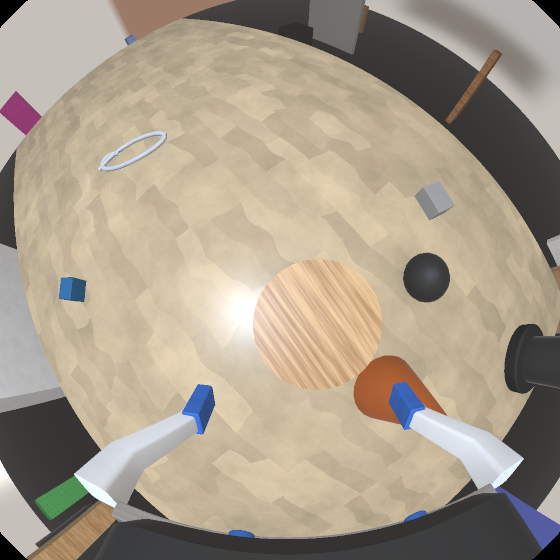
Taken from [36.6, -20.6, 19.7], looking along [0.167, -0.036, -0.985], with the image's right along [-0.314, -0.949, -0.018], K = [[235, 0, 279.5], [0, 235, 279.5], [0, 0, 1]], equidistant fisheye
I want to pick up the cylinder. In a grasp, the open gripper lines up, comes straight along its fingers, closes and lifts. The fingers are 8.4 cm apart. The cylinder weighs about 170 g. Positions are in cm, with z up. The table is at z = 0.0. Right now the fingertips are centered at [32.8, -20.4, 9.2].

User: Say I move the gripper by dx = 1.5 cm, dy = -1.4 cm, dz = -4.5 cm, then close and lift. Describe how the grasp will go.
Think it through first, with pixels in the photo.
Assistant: Open fingertips: [246, 347] and [374, 346]
Their height above the table: 4.7 cm
Way in: clear.
The fingers overlap it by 3.2 cm from their tips.
Width at the pads: 6.5 cm
Once gripped, the pads press on it about 20° from head-on.
Weight: about 170 g
Center of mass: [311, 323]
The pads can hold that.
Answer: It's held firmly, and lifts cleanly.
